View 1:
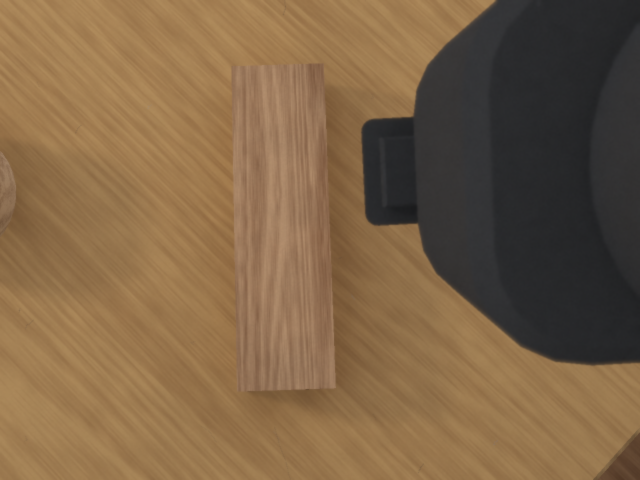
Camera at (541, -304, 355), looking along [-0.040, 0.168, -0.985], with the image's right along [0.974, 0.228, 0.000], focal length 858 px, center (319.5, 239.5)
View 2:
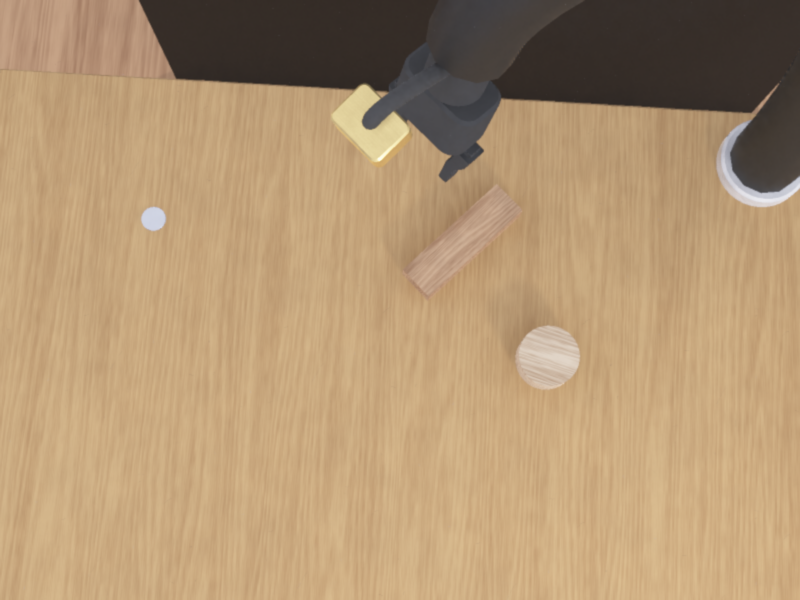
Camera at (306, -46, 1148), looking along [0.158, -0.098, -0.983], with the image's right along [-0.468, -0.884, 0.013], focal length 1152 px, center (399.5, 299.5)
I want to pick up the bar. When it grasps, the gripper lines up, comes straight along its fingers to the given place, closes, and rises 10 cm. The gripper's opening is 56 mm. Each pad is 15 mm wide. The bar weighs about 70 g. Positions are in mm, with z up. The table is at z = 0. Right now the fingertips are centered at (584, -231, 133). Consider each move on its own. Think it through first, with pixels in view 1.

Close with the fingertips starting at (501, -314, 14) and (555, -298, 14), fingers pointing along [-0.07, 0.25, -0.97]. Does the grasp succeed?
Open fingertips: (214, 392) and (357, 384)
Their height above the table: 14 mm
Way in: clear.
The fingers overlap it by 10 mm from their tips.
Width at the pads: 37 mm
Once gripped, the pads press on it head-on.
Weight: about 70 g
Center of mass: (283, 227)
The pads can hold that.
Answer: Yes.

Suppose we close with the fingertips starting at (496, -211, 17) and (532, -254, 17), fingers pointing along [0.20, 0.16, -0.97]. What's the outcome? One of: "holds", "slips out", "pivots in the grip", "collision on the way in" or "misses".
Open fingertips: (264, 140) and (324, 262)
Their height above the table: 17 mm
Way in: a finger hits the bar at (241, 142).
Answer: collision on the way in

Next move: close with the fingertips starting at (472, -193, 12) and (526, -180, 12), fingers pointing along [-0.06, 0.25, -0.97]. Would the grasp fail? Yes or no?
Open fingertips: (218, 91) and (352, 89)
Their height above the table: 12 mm
Way in: clear.
The fingers overlap it by 14 mm from their tips.
Width at the pads: 37 mm
Once gripped, the pads press on it head-on.
Weight: about 70 g
Center of mass: (283, 227)
The pads can hold that.
Answer: No

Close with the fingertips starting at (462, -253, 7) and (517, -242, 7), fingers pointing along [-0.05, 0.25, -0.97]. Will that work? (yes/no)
Open fingertips: (160, 224) and (296, 228)
Their height above the table: 7 mm
Way in: a finger hits the bar at (298, 251).
Answer: no
